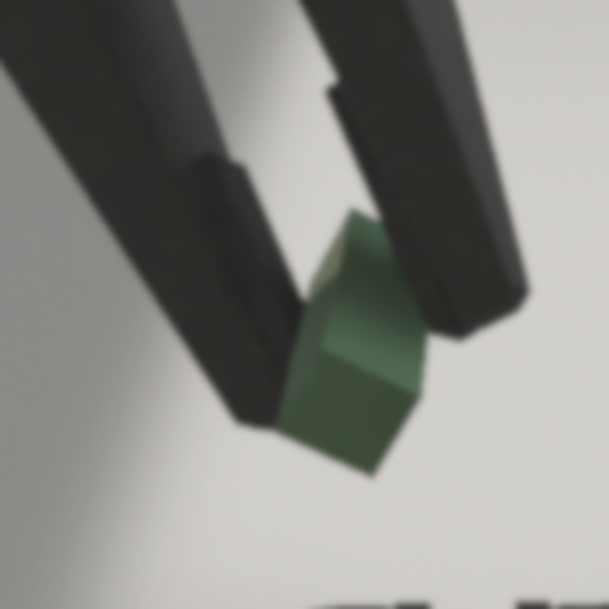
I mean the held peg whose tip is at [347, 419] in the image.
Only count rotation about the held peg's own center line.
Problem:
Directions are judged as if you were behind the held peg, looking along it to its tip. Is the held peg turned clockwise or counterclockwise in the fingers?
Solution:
Clockwise
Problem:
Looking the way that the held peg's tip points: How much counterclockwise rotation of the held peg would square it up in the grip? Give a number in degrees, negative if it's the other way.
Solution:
32
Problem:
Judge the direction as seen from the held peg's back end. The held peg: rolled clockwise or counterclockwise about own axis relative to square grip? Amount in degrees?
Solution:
Clockwise, 32°
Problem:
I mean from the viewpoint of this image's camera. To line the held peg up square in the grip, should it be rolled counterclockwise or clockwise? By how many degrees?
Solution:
Clockwise, 32°
